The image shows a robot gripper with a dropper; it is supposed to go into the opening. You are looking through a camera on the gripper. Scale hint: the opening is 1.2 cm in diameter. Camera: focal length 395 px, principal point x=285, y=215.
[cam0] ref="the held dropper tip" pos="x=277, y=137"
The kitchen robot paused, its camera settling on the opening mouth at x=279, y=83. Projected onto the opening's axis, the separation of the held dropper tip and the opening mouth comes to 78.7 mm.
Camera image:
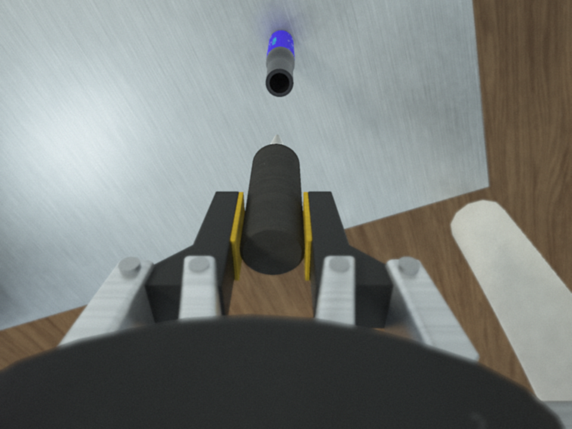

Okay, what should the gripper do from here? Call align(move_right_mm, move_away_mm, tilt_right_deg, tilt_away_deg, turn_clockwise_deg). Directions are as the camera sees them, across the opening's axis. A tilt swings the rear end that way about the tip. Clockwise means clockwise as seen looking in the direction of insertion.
align(-0.1, 0.1, 0, 0, 0)

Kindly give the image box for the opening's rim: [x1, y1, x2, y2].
[269, 72, 289, 93]

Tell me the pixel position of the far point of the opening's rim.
x=279, y=93

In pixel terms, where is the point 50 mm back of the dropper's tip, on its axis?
x=274, y=200

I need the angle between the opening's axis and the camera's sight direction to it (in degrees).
16 deg

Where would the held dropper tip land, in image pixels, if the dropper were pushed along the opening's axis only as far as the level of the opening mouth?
x=279, y=83

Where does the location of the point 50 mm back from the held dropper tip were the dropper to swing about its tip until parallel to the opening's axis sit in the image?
x=274, y=200
